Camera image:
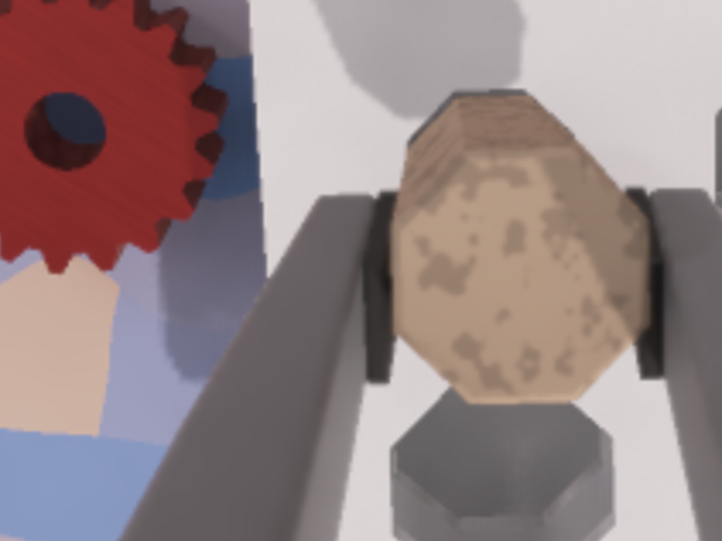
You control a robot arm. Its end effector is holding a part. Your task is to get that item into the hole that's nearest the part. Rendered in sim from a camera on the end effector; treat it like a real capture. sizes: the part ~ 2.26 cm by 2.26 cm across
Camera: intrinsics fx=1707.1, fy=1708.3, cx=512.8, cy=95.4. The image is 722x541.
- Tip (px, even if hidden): [495, 182]
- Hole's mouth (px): [491, 171]
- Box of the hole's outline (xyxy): [406, 88, 576, 253]
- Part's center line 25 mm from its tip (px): [502, 208]
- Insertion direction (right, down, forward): [-0.05, -0.23, 0.97]
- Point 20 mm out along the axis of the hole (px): [497, 215]
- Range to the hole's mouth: 23.2 cm
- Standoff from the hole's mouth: 11.6 mm
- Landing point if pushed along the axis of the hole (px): [492, 159]
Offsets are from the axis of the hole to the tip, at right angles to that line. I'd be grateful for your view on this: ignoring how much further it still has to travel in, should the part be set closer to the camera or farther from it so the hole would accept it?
farther
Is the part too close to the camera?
Yes.
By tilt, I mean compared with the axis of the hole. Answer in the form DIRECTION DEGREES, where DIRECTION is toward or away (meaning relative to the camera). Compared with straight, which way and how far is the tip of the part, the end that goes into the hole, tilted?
away 9.3
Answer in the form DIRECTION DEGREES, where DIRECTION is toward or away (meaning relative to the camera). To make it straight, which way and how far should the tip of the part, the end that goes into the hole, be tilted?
toward 9.3
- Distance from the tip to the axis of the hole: 1.8 mm
